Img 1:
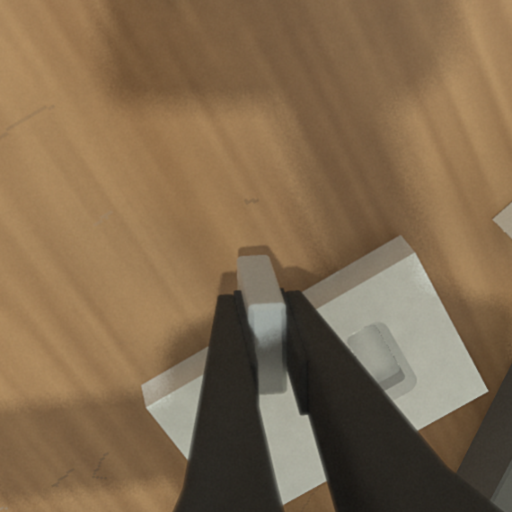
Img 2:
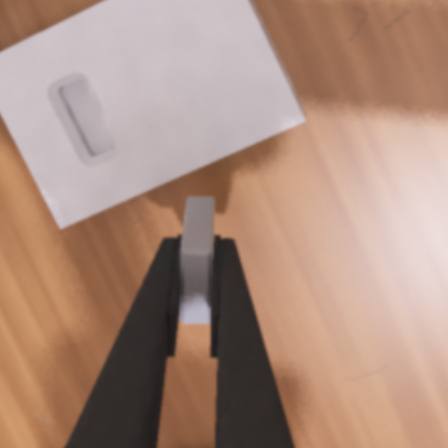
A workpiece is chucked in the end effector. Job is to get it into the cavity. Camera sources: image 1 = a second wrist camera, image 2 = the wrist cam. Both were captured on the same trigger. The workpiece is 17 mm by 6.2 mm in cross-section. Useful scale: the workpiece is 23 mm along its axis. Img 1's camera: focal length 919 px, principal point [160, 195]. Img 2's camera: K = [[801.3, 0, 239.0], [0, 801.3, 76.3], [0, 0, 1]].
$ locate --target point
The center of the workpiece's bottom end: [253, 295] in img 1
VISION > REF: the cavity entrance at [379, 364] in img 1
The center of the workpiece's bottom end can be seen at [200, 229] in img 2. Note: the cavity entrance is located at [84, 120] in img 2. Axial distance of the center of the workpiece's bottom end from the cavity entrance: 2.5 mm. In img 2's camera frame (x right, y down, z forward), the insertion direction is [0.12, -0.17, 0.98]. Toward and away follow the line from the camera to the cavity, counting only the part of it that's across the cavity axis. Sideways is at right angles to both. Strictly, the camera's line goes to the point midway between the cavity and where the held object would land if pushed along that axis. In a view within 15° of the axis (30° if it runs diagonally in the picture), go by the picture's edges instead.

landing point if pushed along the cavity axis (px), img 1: [250, 288]

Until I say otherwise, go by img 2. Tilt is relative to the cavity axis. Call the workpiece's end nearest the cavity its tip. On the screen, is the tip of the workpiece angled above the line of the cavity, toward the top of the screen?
Yes
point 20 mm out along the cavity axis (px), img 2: [52, 142]

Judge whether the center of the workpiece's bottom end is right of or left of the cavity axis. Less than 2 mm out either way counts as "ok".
right

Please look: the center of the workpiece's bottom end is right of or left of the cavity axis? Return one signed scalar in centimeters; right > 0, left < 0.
2.67
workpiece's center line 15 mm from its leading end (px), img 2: [197, 265]

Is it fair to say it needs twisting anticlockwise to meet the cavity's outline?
Yes
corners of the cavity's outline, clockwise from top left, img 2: [53, 91], [79, 78], [114, 148], [88, 160]
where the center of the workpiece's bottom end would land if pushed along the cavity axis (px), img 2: [202, 225]
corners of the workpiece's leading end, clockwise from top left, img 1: [240, 258], [264, 257], [266, 330], [243, 331]

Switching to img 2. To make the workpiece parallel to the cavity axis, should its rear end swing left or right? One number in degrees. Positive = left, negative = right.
7.4

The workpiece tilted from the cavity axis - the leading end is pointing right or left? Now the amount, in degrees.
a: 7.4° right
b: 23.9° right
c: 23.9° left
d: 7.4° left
d
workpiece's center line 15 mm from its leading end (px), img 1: [262, 329]

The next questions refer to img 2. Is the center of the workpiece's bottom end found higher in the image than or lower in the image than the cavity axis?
lower

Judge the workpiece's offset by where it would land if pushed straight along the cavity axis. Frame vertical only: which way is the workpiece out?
Toward the bottom
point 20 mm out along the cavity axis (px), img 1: [418, 427]

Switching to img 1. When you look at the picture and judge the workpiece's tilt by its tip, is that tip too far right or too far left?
The tip is too far right.

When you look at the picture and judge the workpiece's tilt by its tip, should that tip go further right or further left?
The tip should go further left.

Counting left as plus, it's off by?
15.5 mm

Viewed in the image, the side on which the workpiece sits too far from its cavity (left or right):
Left

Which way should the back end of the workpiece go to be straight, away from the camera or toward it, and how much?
Away from the camera, 11.1 degrees.

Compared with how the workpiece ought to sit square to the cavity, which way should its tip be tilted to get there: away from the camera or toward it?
Toward it
